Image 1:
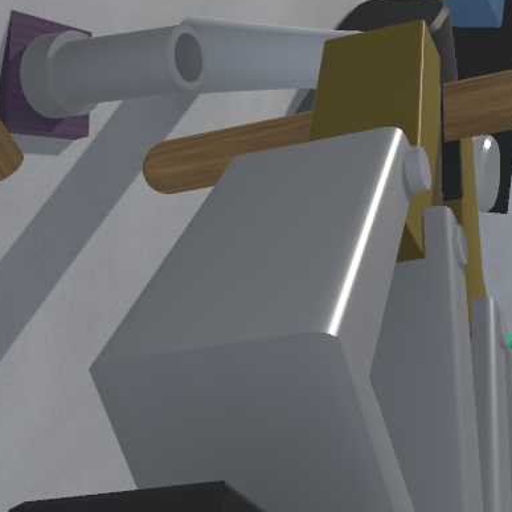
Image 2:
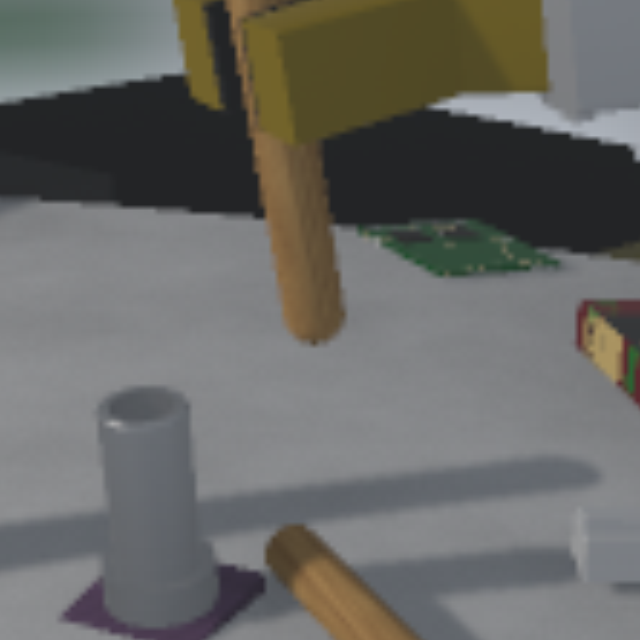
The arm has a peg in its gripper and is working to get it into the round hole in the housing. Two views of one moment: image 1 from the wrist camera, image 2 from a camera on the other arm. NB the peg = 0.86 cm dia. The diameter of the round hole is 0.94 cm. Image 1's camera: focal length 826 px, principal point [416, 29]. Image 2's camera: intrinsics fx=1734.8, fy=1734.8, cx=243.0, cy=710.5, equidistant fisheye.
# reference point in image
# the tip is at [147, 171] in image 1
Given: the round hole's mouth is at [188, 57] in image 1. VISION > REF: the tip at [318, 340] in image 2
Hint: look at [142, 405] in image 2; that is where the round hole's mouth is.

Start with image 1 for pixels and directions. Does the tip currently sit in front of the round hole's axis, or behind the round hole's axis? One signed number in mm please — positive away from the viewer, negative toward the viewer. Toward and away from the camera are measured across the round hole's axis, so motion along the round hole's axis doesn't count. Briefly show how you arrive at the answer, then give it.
Image 1: tip at [147, 171], round hole at [188, 57]
Image 2: tip at [318, 340], round hole at [142, 405]
Let g be the gap along the axis, d the offset away from image 1's camera, and s the offset downward in image 1
s ≈ 18.9 mm
In image 1 it looks -8.9 mm out along the axis: 0.84 g + 0.54 d - 0.04 s = -8.9
In image 2 it looks 25.7 mm across the axis (right is positive): -0.92 d + 0.4 s = 25.7
Solving: g = 3.0 mm, d = -19.7 mm
=> -19.7
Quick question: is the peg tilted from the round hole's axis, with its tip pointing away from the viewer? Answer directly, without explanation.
No
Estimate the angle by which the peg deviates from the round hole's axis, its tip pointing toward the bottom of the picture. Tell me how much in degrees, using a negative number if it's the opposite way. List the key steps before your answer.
Tip at [147, 171]
50 mm back along its center line: [443, 113]
If it were straight, that would be at [442, 145]
The difference has a component of 30.2 px toward the top of the picture
At about 6.82 px/mm, that's 30.2 / 6.82 = 4.4 mm
Its back end leans asin(4.4 / 50) = 5° that way, so its tip points toward the bottom of the picture
=> 5
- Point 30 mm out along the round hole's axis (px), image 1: [336, 38]
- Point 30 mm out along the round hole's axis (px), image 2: [121, 200]
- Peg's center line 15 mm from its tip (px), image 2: [303, 246]
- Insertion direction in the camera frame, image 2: [0.06, 0.80, 0.60]
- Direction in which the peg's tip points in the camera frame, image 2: [0.16, 0.75, 0.64]
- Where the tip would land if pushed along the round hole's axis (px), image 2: [319, 358]
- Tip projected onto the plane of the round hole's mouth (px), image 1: [132, 172]
